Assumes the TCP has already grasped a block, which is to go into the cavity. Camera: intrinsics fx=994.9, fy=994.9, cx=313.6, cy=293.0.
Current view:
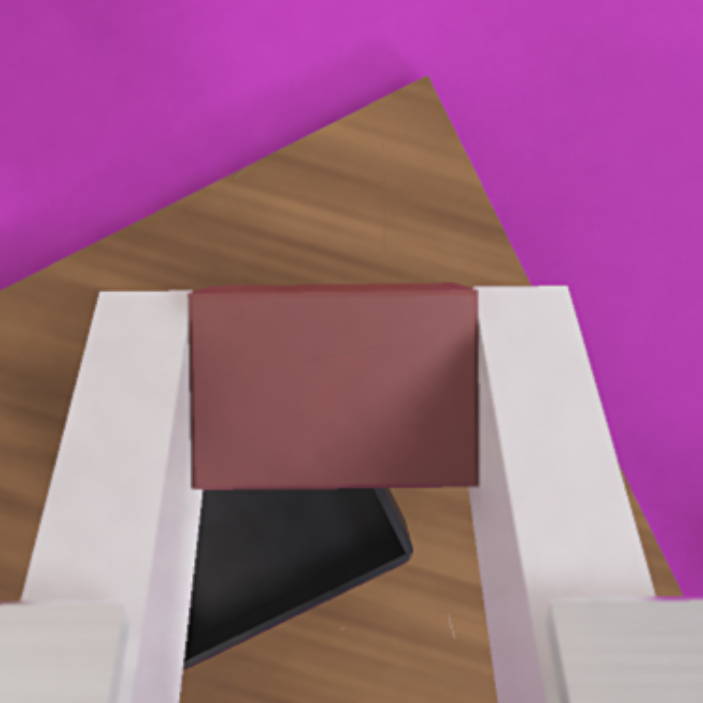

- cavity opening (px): [252, 528]
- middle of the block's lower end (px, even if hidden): [333, 366]
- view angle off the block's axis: 7°
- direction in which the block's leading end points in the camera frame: [0.02, -0.05, 1.00]
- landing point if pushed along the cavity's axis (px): [333, 358]
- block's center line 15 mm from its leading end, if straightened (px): [333, 382]
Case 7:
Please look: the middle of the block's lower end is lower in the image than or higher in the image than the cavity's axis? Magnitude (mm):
higher, 23.5 mm
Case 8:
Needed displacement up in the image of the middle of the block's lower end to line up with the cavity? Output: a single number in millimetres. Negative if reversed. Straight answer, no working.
-23.5
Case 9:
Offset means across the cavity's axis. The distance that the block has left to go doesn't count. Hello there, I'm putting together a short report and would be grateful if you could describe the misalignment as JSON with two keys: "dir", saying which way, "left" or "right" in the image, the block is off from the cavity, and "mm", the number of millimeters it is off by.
{"dir": "right", "mm": 11.2}
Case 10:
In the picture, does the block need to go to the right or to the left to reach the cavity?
It needs to go to the left.
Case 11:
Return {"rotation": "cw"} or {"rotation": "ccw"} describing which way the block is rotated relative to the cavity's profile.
{"rotation": "cw"}
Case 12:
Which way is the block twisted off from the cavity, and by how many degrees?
Clockwise, 26°
